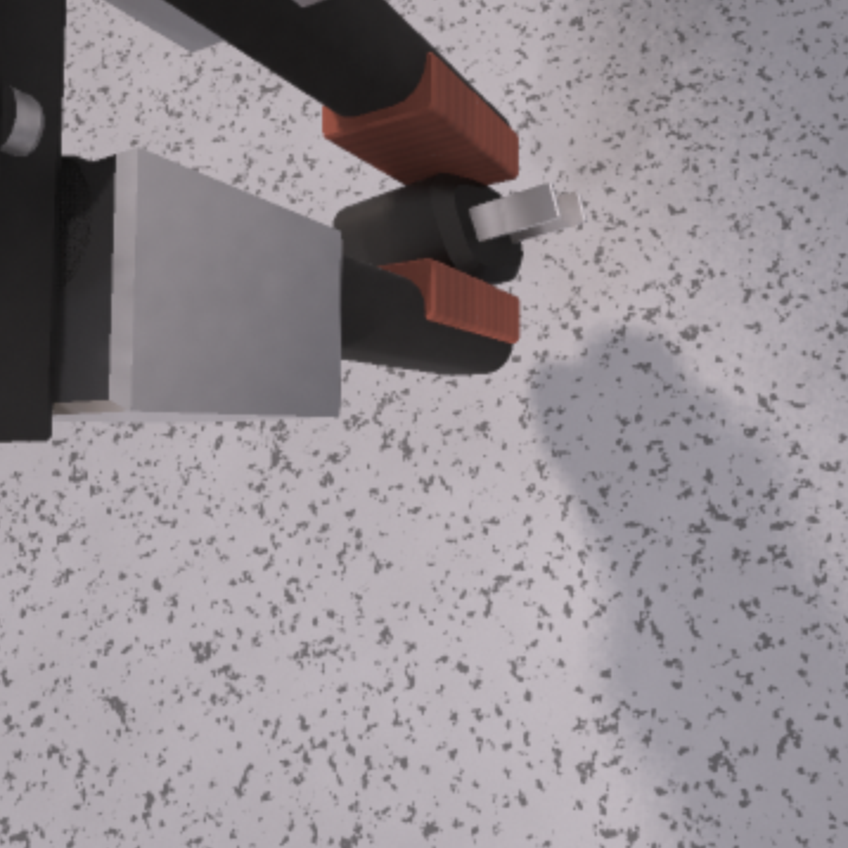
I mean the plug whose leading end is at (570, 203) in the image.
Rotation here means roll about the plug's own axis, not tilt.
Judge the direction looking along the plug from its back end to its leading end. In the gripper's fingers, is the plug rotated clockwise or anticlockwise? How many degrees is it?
Clockwise, 19°
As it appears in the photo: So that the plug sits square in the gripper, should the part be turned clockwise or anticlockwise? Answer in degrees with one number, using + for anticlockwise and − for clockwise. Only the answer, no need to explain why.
-19
